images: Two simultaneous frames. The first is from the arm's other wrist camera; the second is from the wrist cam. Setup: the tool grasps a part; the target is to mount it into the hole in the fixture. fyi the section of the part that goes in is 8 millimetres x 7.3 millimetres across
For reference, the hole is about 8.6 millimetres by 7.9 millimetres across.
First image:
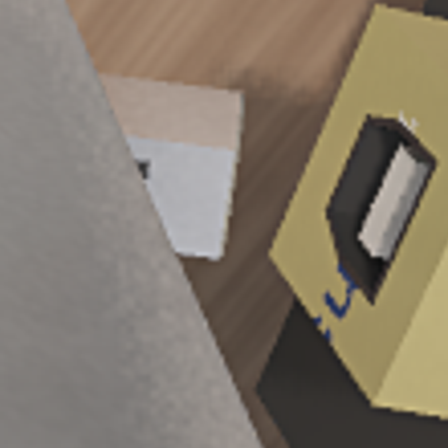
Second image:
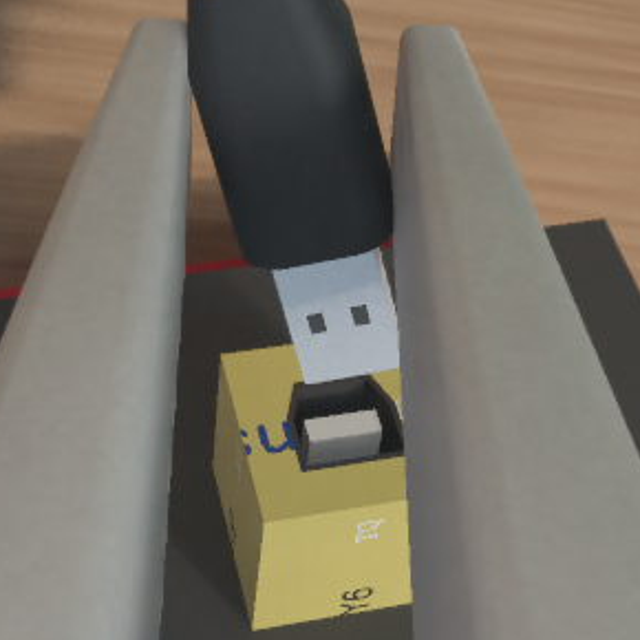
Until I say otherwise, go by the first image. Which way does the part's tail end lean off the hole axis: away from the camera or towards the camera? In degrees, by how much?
26° away
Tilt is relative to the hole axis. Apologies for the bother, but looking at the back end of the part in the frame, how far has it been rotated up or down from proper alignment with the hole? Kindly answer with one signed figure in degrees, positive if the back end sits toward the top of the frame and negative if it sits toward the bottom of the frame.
-4°
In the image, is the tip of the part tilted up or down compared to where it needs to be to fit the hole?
up
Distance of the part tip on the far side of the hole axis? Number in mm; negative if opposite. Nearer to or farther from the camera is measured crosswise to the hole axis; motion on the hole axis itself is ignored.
+0.1
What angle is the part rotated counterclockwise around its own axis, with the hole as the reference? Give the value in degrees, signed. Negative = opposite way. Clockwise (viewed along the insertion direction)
-14
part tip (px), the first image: (235,167)
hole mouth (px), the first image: (374,198)
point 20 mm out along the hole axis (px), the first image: (66,135)
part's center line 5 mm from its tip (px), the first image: (149,155)
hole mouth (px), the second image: (343,419)
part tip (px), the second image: (354,352)
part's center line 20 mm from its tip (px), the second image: (296,140)
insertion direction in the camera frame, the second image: [-0.05, 0.71, 0.70]
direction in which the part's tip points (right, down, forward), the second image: [0.25, 0.87, 0.42]
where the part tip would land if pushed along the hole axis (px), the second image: (344,418)
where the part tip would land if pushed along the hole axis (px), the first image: (374,195)
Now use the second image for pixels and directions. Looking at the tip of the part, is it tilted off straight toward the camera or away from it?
Toward
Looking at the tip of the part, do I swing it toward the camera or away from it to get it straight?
Away
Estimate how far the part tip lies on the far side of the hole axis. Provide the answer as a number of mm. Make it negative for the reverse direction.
+0.2
